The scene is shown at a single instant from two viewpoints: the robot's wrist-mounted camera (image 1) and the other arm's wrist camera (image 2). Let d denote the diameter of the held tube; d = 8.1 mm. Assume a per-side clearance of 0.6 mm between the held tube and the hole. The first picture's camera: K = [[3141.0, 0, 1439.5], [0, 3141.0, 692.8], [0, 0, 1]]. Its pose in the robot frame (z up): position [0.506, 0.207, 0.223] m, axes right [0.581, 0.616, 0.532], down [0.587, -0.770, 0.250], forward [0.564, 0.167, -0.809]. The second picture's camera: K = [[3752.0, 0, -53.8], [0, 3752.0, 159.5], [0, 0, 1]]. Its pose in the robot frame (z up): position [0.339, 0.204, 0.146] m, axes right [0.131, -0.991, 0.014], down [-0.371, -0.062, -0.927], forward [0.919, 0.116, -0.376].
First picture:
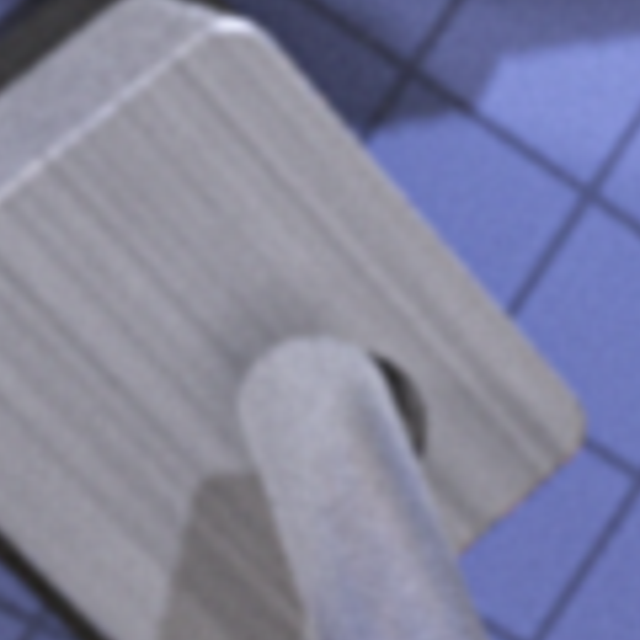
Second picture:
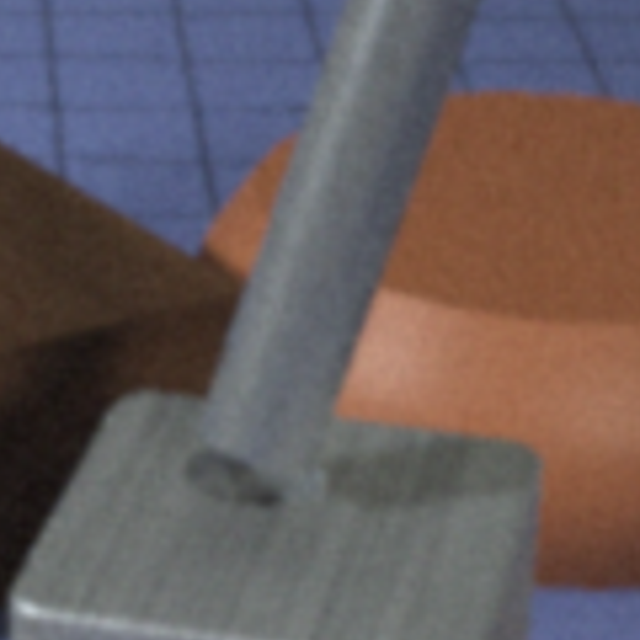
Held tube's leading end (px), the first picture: [313, 400]
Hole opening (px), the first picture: [349, 427]
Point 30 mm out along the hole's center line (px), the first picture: [493, 531]
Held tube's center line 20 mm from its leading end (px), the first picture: [377, 573]
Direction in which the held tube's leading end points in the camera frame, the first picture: [-0.43, -0.53, 0.73]
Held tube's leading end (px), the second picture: [255, 447]
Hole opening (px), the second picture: [253, 473]
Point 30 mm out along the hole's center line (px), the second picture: [275, 54]
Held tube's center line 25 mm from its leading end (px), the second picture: [379, 95]
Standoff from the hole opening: 4 mm
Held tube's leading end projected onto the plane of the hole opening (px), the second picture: [253, 499]
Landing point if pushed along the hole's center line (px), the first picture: [297, 388]
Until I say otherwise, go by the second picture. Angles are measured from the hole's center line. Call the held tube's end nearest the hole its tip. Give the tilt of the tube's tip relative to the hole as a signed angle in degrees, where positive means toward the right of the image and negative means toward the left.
-16°
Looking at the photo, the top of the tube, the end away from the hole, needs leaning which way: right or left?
left
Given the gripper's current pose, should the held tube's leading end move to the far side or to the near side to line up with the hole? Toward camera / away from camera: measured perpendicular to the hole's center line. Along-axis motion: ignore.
Far side
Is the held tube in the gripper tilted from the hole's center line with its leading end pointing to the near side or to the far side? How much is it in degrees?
Near side, 9°
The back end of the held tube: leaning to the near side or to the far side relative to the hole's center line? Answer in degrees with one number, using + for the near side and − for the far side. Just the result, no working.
-9
